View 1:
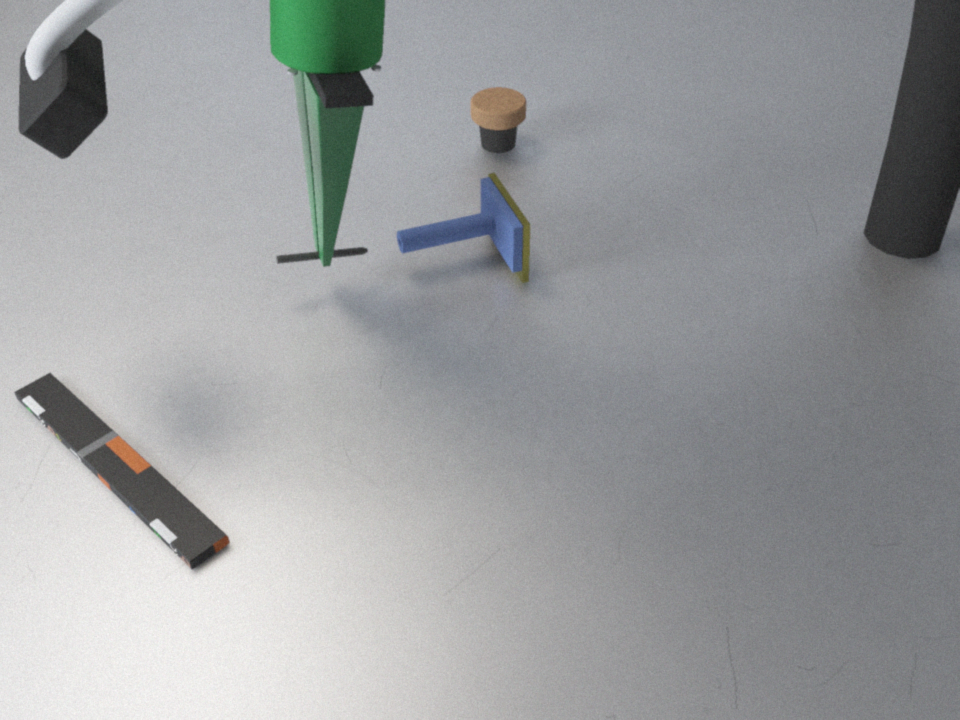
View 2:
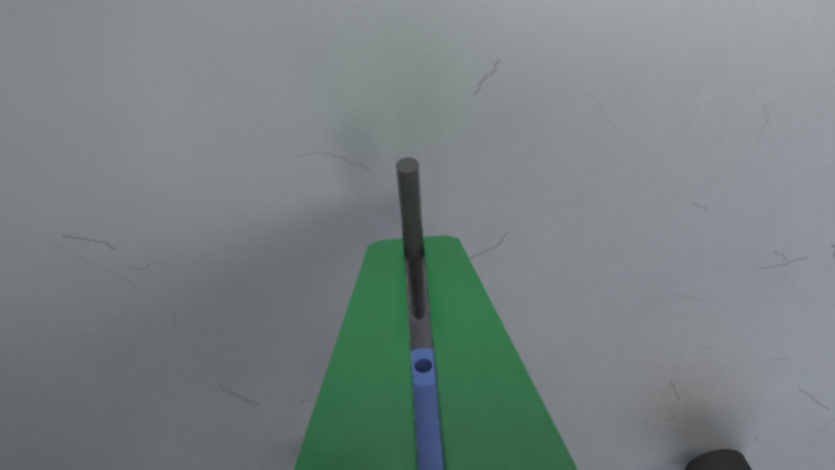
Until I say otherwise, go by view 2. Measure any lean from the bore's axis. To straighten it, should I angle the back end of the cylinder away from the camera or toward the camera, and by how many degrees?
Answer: Away from the camera, 7 degrees
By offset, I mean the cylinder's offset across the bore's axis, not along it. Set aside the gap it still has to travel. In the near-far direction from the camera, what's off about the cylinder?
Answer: It's too far from the camera.
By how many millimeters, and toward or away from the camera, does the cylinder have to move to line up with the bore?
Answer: 0.7 mm toward the camera.
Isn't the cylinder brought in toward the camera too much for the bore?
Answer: No
